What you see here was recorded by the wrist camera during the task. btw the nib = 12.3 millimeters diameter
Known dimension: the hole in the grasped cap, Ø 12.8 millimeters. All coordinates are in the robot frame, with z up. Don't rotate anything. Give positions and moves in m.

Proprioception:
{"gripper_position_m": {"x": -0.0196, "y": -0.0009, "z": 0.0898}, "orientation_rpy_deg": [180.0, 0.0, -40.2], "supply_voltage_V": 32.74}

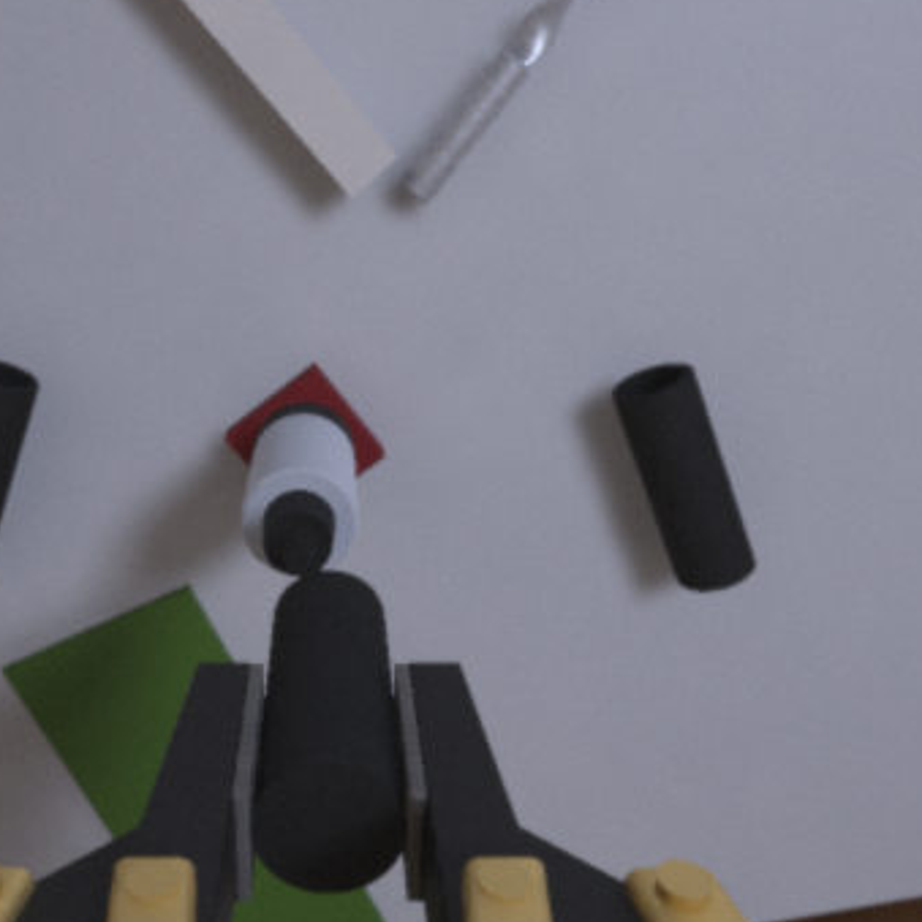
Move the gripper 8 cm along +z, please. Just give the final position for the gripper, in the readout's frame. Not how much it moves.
{"x": -0.0196, "y": -0.0009, "z": 0.1698}

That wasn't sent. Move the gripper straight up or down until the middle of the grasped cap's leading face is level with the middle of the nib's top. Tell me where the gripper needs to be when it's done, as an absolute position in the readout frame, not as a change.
{"x": -0.0196, "y": -0.0009, "z": 0.0809}
